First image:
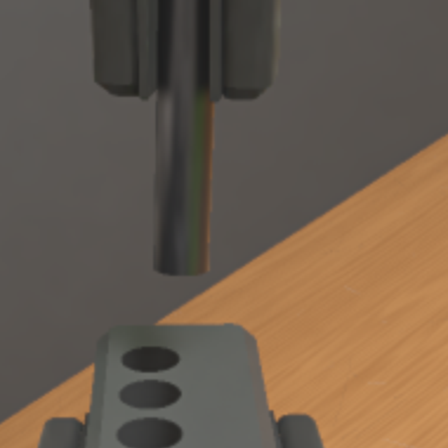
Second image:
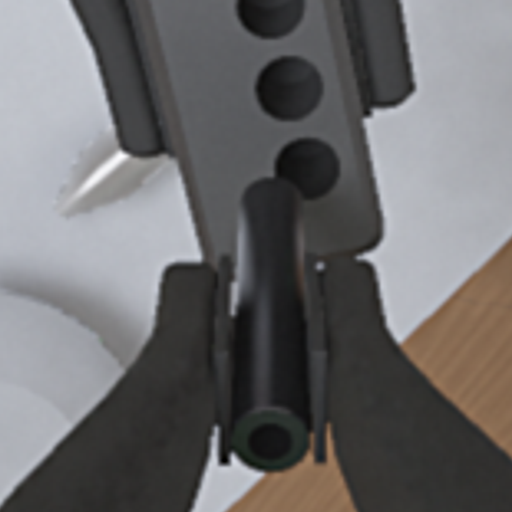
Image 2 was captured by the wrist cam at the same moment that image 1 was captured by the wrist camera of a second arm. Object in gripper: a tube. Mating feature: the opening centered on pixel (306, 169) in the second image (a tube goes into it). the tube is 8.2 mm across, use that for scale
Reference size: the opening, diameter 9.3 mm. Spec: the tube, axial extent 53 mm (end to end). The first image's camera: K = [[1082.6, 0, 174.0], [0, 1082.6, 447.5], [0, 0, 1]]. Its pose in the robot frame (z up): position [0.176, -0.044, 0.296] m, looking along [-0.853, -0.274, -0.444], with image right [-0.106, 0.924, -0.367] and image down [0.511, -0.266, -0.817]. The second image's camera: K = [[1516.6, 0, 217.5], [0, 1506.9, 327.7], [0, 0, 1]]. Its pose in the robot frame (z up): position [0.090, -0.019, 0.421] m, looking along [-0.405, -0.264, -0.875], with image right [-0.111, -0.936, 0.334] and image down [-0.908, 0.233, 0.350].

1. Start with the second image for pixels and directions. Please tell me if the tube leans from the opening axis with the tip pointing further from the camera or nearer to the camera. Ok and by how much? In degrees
nearer, 7°
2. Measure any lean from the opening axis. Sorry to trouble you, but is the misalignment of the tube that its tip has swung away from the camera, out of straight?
No
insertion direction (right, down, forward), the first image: [0.01, 0.86, 0.51]
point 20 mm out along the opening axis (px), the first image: (147, 237)
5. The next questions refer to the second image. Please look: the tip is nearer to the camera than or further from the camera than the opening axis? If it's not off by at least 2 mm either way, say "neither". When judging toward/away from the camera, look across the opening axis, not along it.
neither
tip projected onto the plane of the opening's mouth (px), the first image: (181, 362)
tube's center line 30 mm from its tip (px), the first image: (186, 55)
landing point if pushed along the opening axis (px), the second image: (270, 168)
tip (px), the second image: (271, 205)
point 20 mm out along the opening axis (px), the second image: (311, 218)
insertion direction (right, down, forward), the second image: [0.02, -0.41, 0.91]
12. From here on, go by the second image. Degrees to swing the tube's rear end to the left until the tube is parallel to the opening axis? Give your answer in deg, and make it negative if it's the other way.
-1
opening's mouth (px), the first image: (150, 359)
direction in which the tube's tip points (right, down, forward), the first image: [-0.02, 0.91, 0.41]
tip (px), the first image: (180, 269)
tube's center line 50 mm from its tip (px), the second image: (270, 424)
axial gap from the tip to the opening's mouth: 1.5 cm
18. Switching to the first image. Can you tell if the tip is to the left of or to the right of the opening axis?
right
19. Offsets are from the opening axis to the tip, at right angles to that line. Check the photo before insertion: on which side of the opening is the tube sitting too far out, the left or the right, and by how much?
The right, 5 mm
